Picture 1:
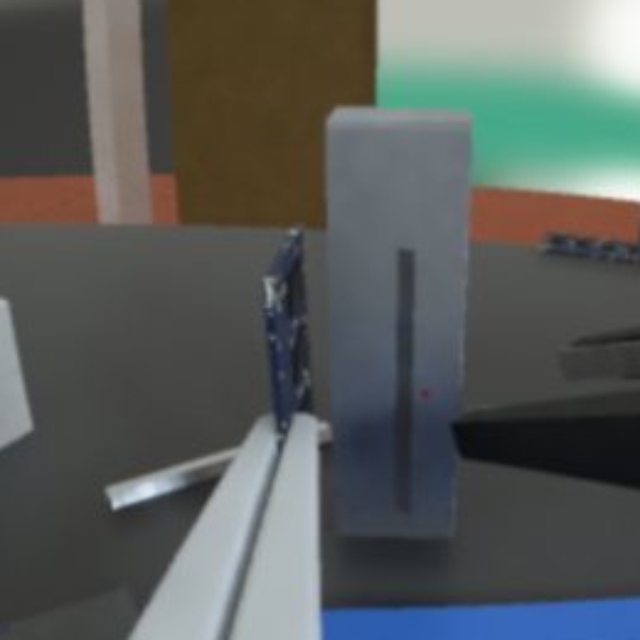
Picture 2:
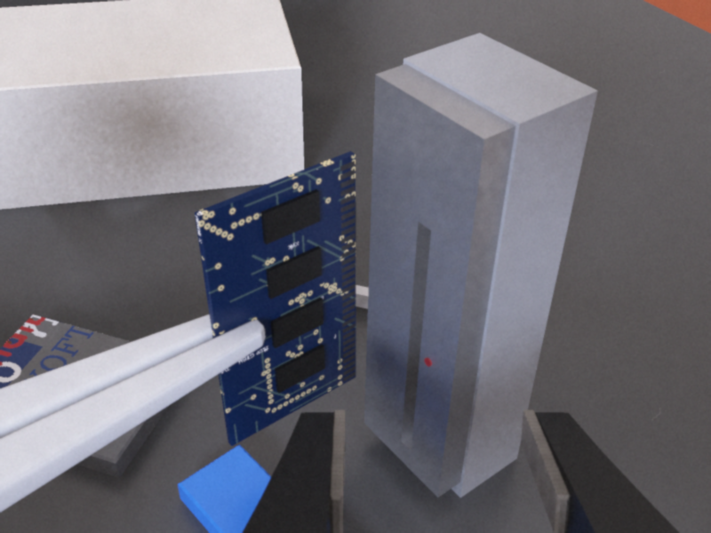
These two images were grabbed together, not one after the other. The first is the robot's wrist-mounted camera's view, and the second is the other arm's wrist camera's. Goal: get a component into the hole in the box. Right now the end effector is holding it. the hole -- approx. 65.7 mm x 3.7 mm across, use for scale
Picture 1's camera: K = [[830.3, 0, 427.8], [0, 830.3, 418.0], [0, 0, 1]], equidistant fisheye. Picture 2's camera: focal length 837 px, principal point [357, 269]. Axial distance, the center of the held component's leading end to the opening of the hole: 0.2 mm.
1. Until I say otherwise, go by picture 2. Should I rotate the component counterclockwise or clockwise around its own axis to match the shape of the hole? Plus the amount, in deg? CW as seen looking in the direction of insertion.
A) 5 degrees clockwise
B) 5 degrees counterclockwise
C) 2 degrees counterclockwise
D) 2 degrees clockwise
D

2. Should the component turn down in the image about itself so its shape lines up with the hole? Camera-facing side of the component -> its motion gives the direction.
yes

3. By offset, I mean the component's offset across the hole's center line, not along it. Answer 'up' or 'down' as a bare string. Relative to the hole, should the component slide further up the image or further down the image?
down

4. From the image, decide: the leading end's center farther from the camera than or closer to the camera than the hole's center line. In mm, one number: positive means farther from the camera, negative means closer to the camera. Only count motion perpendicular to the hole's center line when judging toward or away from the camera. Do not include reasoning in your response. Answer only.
+8.5

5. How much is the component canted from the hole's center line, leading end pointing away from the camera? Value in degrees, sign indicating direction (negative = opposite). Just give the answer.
0

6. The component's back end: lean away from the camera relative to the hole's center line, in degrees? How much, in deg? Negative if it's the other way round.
0

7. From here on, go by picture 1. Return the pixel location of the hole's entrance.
[403, 392]

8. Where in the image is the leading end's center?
[307, 364]

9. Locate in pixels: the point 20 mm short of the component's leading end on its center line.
[294, 407]

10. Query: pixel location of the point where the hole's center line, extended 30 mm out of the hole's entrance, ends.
[399, 465]

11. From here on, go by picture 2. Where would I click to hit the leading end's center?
[354, 275]

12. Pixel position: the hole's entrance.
[414, 348]

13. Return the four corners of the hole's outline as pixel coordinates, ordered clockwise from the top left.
[418, 221], [431, 230], [411, 451], [401, 441]

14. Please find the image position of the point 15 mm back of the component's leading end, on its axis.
[299, 302]

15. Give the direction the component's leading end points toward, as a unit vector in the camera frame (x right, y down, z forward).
[0.79, -0.38, 0.48]

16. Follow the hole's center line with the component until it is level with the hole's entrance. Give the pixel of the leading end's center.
[354, 275]

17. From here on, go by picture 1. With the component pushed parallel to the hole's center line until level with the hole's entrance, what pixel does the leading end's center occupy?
[307, 364]
